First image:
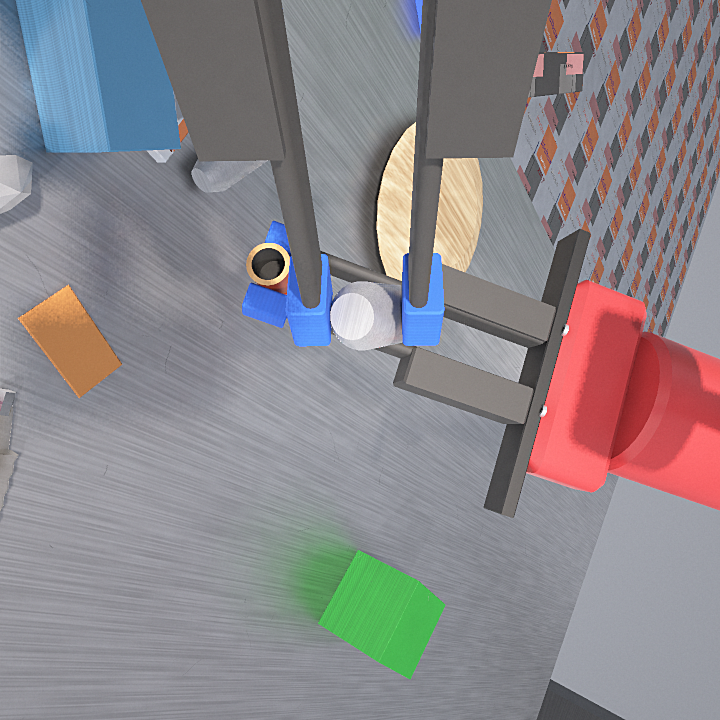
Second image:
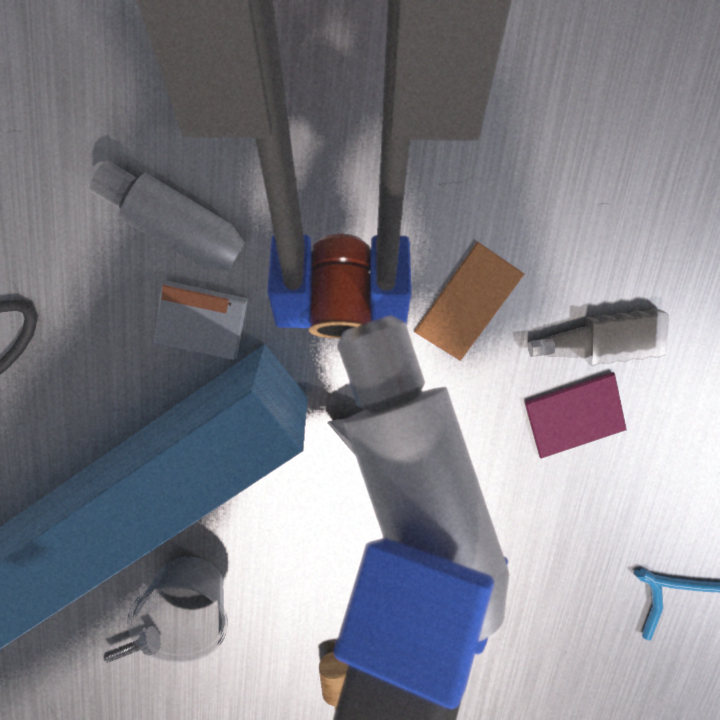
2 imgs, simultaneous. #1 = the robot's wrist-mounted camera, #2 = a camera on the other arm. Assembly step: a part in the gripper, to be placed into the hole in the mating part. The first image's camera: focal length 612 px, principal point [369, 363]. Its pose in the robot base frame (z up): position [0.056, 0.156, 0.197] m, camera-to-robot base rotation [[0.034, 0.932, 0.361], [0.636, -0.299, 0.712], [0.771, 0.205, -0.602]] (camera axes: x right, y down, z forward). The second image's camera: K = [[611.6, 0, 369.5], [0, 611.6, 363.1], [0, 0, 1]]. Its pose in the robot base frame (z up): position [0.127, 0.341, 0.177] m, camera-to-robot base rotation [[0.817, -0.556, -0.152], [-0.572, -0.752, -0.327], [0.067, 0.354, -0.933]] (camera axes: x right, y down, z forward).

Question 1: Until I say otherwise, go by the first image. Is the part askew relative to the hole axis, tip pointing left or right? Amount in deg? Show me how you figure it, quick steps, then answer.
Tip at [408, 313]
50 mm back along its center line: [355, 316]
If it were straight, that would be at [415, 264]
The difference has a component of 70.4 px left
At about 3.94 px/mm, that's 70.4 / 3.94 = 17.9 mm
Its rear end leans asin(17.9 / 50) = 21° that way, so its tip points right
=> 21 degrees right

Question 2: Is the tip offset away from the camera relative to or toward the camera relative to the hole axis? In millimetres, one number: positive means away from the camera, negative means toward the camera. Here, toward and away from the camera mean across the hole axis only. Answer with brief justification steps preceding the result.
The first image: tip at [408, 313], hole at [268, 263]
The second image: tip at [367, 323], hole at [340, 330]
Let g be the gap along the axis, d the offset away from the first image's camera, and s the offset to the right in the first image
s ≈ 42.0 mm
In the first image it looks -36.1 mm out along the axis: 0.37 g + 0.9 d - 0.23 s = -36.1
In the second image it looks -1.2 mm out along the axis: 0.97 g + 0.15 d - 0.21 s = -1.2
Solving: g = 13.2 mm, d = -34.8 mm
=> -34.8

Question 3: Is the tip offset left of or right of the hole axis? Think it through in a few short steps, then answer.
Tip at [408, 313], hole at [268, 263]
Gap along the axis ≈ 13.3 mm
Pushed straight in, it lands at [406, 323]
Its miss has a component of 117.5 px right
Scale that way ≈ 2.8 px/mm
Offset = 117.5 / 2.8 = 42.0 mm
=> Right

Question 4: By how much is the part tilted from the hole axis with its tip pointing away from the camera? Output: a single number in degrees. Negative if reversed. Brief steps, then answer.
Tip at [408, 313]
50 mm back along its center line: [355, 316]
If it were straight, that would be at [415, 264]
The difference has a component of 30.1 px toward the camera
At about 3.82 px/mm, that's 30.1 / 3.82 = 7.9 mm
Its rear end leans asin(7.9 / 50) = 9° that way, so its tip points away from the camera
=> 9

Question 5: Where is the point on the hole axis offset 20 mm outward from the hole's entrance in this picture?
[256, 243]

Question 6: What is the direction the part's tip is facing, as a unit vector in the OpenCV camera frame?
[0.32, -0.09, 0.94]

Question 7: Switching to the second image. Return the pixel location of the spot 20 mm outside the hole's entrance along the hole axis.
[339, 408]

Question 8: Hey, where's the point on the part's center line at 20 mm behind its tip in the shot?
[406, 438]

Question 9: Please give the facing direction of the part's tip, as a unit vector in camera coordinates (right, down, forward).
[-0.32, -0.95, -0.02]

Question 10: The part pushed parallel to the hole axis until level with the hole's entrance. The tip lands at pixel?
[367, 247]

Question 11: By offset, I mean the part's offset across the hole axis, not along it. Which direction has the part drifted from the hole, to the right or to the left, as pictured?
It has drifted to the right.

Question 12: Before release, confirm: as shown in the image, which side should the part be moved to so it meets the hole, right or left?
Left
